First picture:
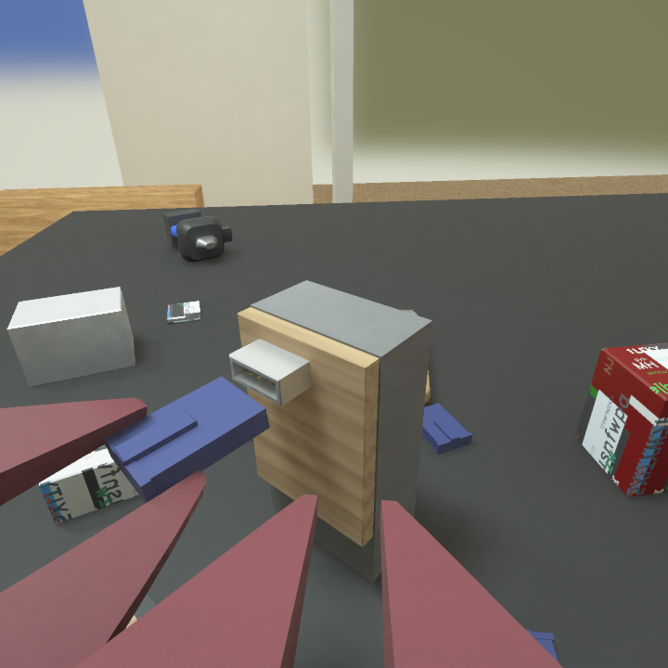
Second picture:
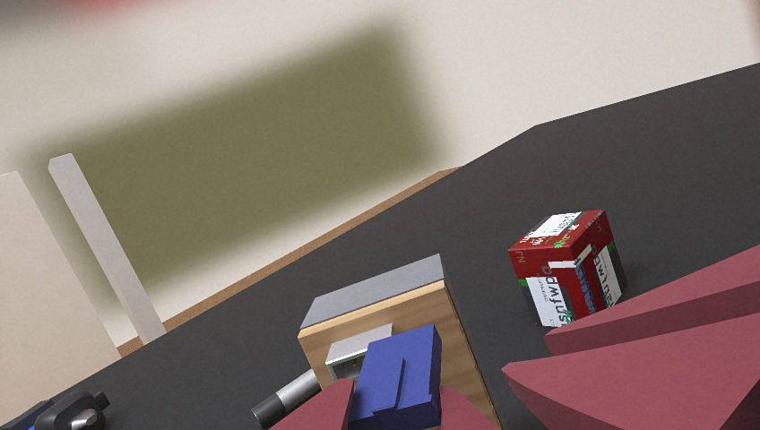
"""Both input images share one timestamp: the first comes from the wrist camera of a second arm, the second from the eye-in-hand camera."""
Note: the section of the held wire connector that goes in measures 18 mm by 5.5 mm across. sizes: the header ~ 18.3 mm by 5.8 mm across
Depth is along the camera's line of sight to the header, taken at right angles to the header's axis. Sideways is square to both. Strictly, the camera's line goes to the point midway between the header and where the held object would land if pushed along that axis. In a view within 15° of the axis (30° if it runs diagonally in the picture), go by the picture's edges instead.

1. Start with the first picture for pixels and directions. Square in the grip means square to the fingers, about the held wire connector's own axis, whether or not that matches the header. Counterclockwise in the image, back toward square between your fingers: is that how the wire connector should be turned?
No
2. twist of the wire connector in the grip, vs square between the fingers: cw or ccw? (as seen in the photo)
ccw
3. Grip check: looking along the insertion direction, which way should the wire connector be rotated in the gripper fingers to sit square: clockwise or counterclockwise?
Clockwise
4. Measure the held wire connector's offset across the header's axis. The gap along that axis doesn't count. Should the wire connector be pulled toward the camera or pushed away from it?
pushed
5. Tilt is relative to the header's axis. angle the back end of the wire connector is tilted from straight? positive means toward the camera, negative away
-8°
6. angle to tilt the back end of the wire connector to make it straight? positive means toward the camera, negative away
+8°
